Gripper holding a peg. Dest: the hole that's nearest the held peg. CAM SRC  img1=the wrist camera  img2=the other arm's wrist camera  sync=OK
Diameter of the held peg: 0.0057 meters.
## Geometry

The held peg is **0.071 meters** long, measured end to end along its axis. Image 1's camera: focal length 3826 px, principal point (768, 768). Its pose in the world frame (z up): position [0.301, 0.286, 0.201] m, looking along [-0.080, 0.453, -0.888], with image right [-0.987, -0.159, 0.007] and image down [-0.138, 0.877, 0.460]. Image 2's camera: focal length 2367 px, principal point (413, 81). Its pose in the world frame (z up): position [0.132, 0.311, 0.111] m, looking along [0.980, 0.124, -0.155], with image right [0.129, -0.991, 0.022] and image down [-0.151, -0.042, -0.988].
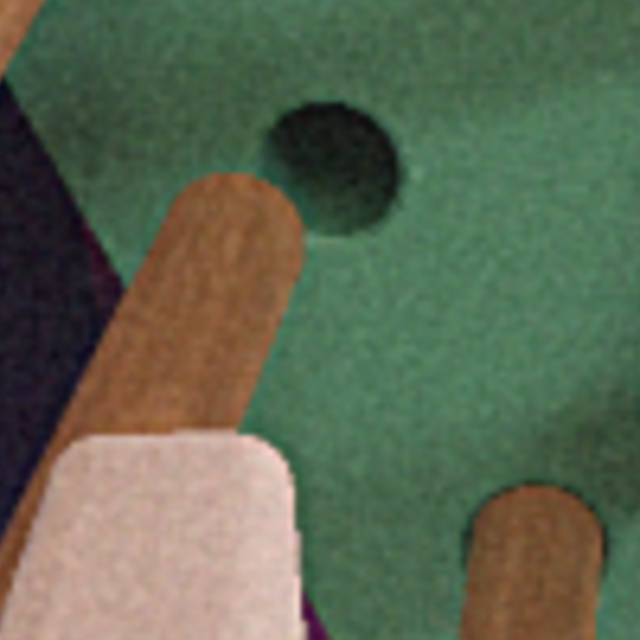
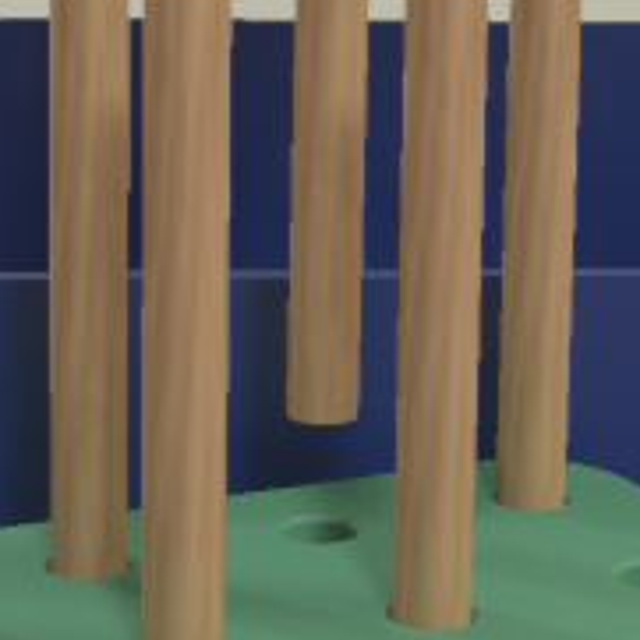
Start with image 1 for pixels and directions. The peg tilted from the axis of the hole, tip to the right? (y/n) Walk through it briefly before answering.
Tip at (234, 240)
20 mm back along its center line: (150, 426)
If it were straight, that would be at (168, 430)
The difference has a component of 17.9 px to the left
At about 28.6 px/mm, that's 17.9 / 28.6 = 0.6 mm
Its tail end leans asin(0.6 / 20) = 2° that way, so its tip points to the right
Answer: Yes
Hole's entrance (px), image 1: (328, 172)
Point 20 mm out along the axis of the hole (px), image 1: (277, 344)
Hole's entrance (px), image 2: (319, 529)
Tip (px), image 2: (322, 414)
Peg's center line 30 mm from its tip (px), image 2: (331, 44)
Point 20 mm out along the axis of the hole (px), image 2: (323, 285)
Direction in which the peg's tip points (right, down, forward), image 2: [-0.03, 0.99, 0.12]
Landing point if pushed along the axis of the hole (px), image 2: (320, 516)
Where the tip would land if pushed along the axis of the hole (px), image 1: (257, 172)
